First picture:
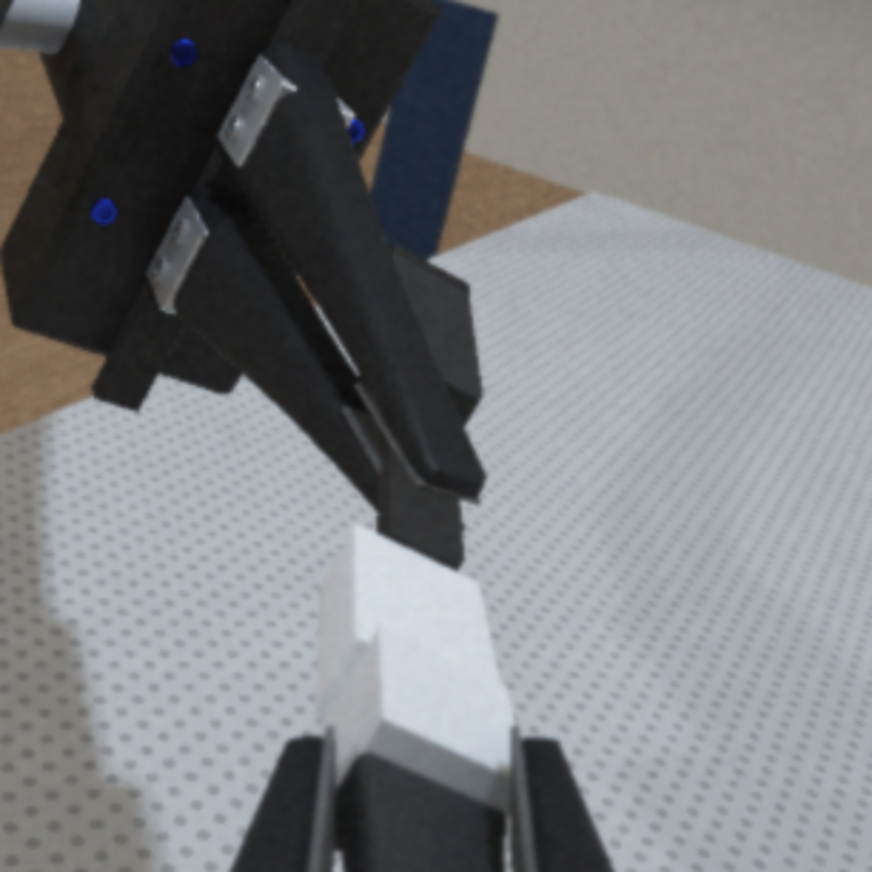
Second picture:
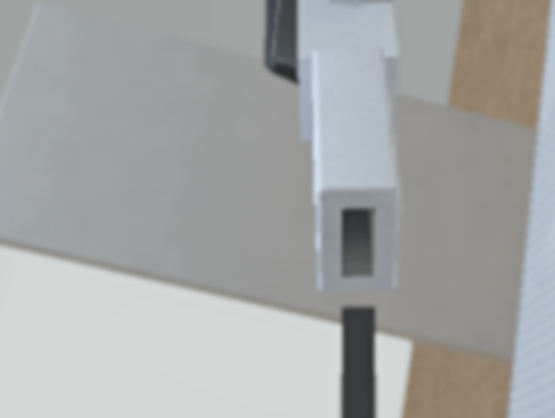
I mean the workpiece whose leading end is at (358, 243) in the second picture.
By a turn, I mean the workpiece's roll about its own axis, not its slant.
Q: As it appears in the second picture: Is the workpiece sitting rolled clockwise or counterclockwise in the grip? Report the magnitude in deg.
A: Counterclockwise, 28°
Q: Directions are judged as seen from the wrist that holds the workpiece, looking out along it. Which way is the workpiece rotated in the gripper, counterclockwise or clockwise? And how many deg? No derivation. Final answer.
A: Clockwise, 28°
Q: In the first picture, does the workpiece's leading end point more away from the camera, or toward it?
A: Away
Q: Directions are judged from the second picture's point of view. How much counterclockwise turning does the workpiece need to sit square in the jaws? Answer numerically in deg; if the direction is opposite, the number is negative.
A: -28
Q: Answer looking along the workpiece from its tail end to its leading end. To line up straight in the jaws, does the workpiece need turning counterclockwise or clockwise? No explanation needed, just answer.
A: Counterclockwise
